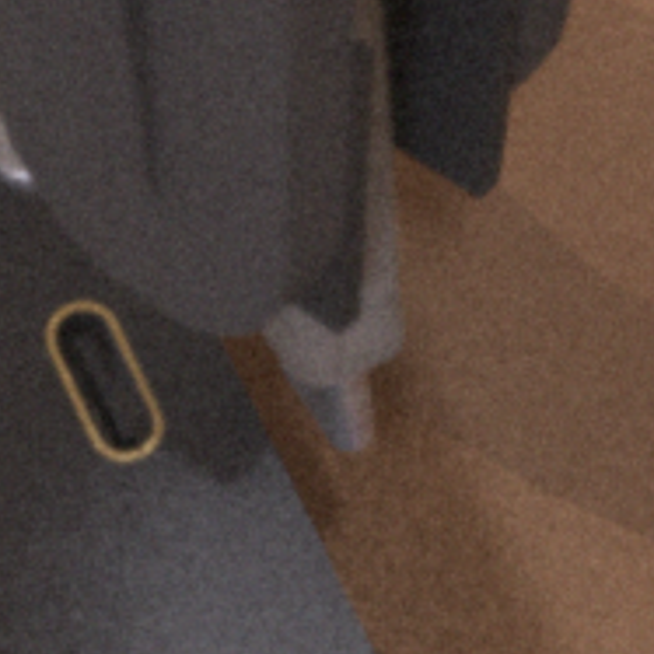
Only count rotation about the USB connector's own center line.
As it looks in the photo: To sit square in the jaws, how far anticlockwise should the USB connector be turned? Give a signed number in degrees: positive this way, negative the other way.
+25
